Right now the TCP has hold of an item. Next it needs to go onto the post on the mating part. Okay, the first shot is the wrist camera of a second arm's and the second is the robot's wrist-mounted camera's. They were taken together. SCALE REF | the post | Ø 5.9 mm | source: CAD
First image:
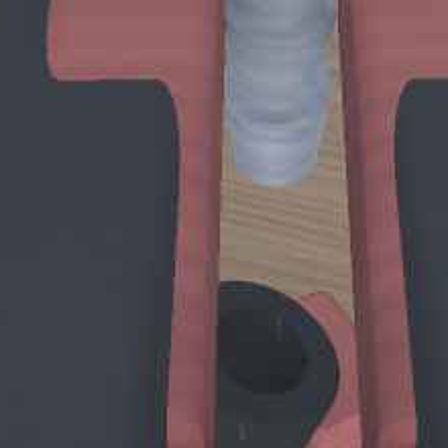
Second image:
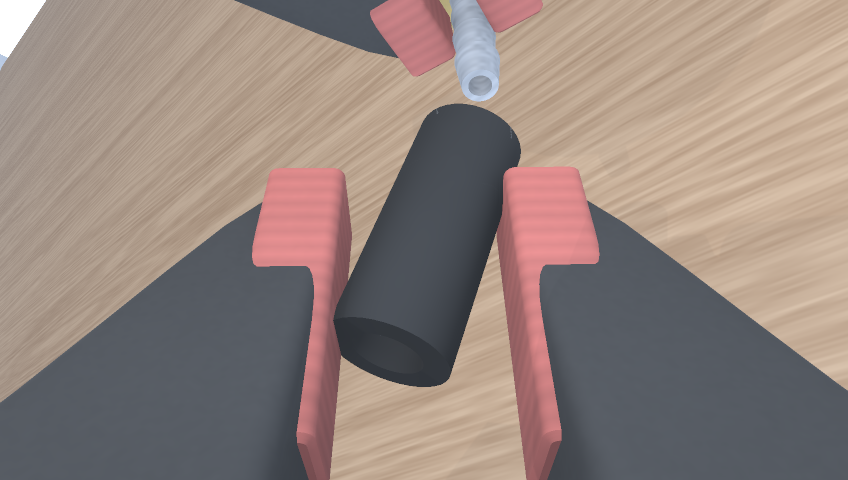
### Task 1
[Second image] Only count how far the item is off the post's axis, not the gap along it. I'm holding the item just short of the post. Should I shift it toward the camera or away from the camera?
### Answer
I should shift it away from the camera.

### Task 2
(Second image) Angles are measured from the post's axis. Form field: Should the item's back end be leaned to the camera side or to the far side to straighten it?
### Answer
The back end should be leaned 4° to the camera side.

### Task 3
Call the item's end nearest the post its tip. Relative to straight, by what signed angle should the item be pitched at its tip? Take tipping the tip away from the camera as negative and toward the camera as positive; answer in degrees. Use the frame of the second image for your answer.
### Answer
-4°

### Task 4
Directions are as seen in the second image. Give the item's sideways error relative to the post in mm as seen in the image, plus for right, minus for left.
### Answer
-1.8 mm

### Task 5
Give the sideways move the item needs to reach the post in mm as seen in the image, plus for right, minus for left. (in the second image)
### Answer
+1.8 mm

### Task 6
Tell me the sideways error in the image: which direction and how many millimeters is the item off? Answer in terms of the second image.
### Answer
Left, 1.8 mm

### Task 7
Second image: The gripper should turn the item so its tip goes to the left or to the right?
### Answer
So the tip goes to the left.
